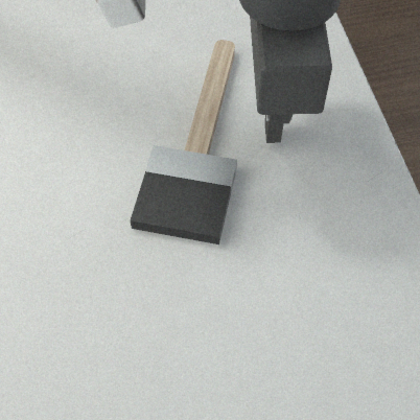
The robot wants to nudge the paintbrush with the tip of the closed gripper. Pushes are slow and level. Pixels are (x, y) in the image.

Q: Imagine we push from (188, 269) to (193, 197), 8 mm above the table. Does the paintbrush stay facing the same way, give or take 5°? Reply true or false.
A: true
